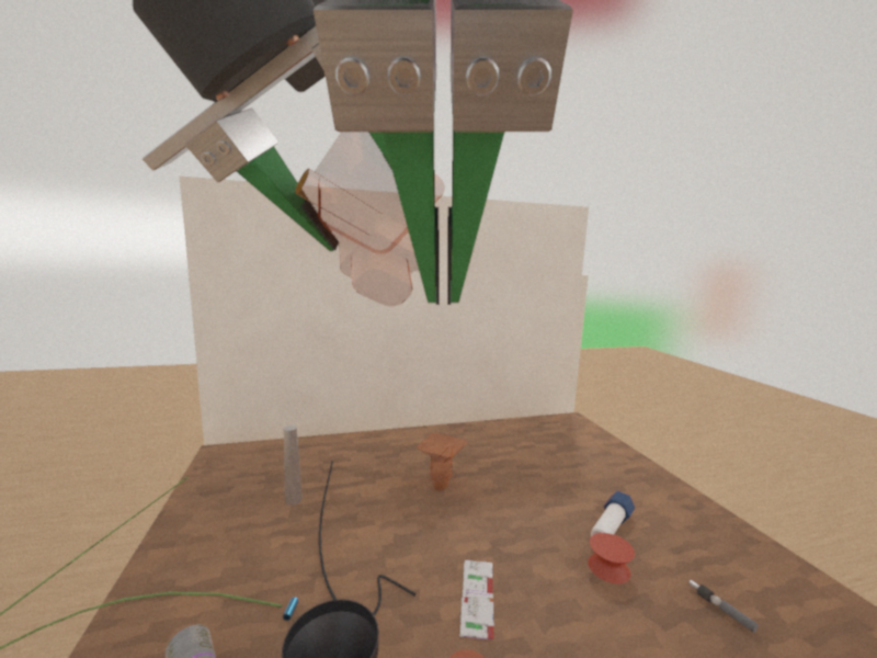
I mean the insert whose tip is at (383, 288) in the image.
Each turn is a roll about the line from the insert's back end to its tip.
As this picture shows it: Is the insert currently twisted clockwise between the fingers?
No

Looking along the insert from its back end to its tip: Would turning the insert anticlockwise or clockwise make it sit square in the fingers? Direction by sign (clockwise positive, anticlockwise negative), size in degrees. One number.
-20

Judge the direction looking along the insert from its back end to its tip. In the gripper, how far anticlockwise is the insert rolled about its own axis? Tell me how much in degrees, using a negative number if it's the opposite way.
-20
